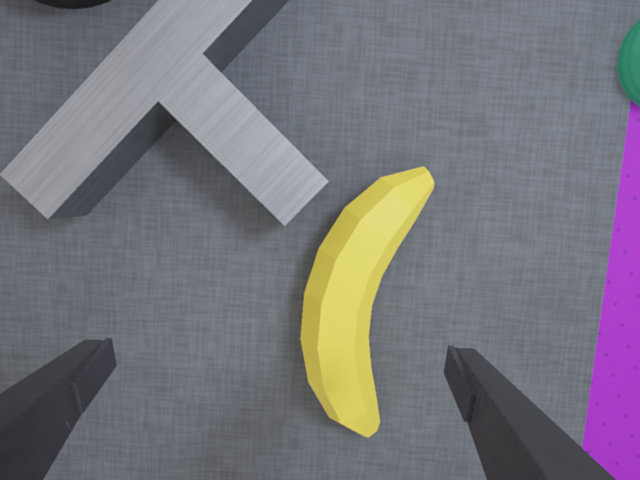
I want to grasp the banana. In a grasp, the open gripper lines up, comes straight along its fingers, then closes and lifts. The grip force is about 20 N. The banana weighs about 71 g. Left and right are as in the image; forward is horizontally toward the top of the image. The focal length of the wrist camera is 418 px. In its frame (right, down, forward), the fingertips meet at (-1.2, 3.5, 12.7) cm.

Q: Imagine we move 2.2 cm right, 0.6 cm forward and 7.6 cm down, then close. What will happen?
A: It's held firmly, and lifts cleanly.

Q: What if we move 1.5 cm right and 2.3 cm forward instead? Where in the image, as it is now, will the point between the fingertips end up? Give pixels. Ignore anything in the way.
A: (332, 279)

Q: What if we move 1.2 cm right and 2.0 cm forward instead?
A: (319, 290)
